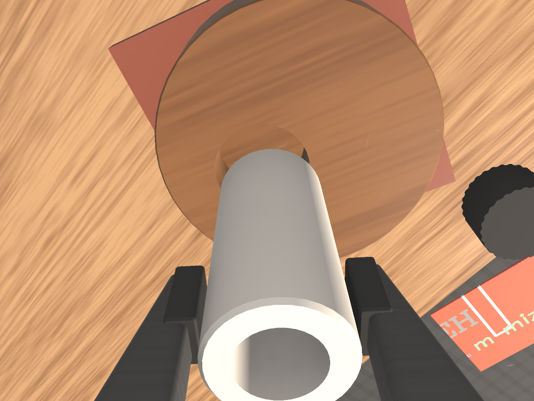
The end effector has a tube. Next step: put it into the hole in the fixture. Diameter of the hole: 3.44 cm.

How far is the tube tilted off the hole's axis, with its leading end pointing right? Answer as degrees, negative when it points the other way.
0

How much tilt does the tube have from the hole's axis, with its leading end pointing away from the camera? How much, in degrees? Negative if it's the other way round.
0

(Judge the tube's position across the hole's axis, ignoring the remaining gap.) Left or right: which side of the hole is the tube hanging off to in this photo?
right

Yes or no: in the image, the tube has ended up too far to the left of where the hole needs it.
No

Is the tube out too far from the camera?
Yes

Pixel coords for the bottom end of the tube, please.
(270, 195)

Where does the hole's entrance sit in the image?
(262, 169)

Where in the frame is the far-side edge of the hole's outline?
(264, 211)

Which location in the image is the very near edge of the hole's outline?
(260, 124)

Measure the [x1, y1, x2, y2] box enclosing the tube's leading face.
[220, 149, 321, 238]

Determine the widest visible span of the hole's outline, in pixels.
95

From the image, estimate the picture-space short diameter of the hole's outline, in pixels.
86

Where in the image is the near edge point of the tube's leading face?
(269, 149)

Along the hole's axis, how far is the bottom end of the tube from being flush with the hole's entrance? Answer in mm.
15.4 mm

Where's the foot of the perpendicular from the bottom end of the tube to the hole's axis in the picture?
(262, 189)

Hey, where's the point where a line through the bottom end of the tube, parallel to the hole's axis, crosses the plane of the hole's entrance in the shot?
(269, 176)

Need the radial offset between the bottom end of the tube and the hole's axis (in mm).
3.8
